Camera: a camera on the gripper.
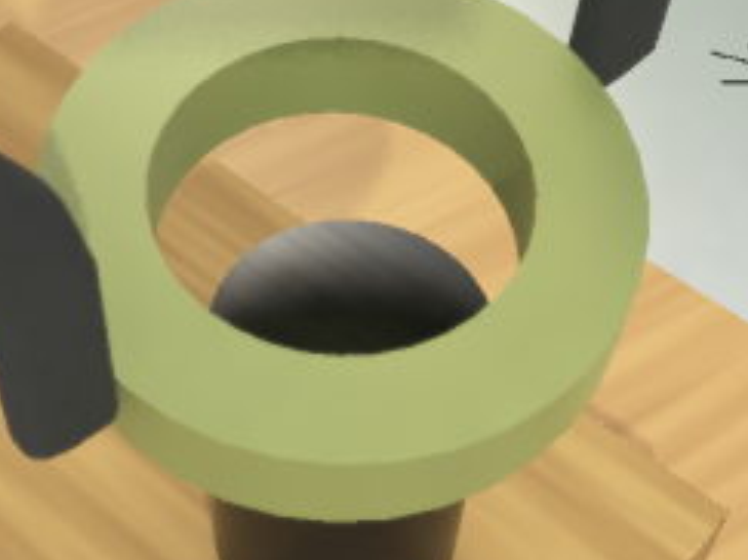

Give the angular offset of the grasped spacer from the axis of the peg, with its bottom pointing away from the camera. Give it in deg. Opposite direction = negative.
+5

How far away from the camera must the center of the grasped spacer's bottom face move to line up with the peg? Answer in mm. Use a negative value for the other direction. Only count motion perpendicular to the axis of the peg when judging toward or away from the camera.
+1.8

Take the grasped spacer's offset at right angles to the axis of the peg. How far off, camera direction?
1.8 mm too close to the camera.

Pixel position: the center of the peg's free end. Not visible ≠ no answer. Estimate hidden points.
[352, 330]

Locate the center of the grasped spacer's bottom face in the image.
[335, 256]

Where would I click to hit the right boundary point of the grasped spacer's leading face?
[624, 280]

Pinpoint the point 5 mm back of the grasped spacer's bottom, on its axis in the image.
[338, 218]

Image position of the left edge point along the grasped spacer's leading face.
[52, 233]

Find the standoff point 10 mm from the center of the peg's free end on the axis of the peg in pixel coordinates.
[359, 253]

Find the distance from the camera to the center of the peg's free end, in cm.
13.0 cm

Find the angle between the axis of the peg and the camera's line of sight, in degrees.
36

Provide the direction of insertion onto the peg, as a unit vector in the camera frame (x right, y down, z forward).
[-0.01, 0.63, 0.78]

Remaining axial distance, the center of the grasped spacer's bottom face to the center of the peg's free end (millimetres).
11.7 mm

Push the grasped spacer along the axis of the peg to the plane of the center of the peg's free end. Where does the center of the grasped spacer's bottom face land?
[328, 347]

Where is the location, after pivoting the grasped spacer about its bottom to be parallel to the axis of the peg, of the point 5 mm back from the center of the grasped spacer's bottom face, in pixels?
[338, 213]
